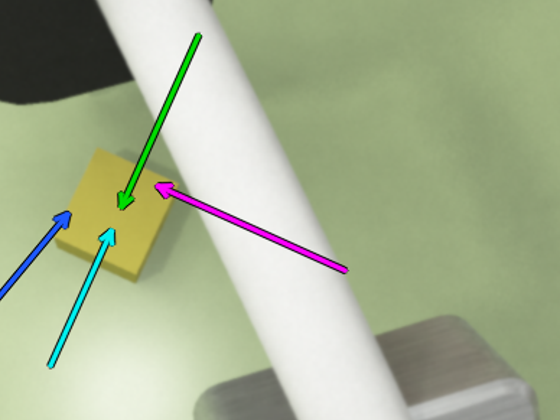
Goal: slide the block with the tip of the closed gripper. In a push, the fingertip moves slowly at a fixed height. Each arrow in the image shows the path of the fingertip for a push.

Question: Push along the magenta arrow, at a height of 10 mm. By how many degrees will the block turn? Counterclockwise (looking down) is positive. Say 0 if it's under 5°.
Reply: 27
